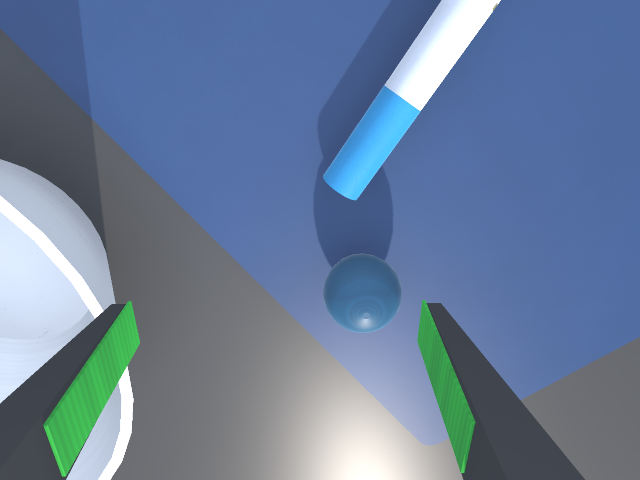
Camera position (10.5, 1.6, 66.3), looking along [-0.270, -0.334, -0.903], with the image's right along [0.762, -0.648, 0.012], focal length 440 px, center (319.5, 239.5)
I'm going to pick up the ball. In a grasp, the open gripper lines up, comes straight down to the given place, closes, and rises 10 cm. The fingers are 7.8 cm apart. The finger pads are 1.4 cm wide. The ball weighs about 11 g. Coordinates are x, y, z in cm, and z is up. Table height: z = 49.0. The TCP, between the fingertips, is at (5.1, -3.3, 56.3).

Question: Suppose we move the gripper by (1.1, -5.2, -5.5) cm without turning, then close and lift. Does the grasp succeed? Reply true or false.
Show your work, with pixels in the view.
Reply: Open fingertips: (299, 306) and (484, 305)
Their height above the table: 1.7 cm
Way in: clear.
The fingers overlap it by 1.5 cm from their tips.
Width at the pads: 3.2 cm
Once gripped, the pads press on it about 10° from head-on.
Weight: about 11 g
Center of mass: (362, 292), 0.6 cm horizontally from the middle of where it's gripped
The pads can hold that.
Answer: true

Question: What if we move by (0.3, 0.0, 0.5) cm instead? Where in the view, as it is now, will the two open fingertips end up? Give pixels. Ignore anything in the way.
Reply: (137, 326) and (433, 325)

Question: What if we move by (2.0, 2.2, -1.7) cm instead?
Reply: (141, 198) and (418, 198)

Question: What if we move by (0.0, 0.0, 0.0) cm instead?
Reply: (135, 322) and (419, 321)

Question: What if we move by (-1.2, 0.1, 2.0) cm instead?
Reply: (73, 395) and (396, 393)

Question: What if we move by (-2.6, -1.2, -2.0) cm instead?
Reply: (135, 350) and (363, 348)
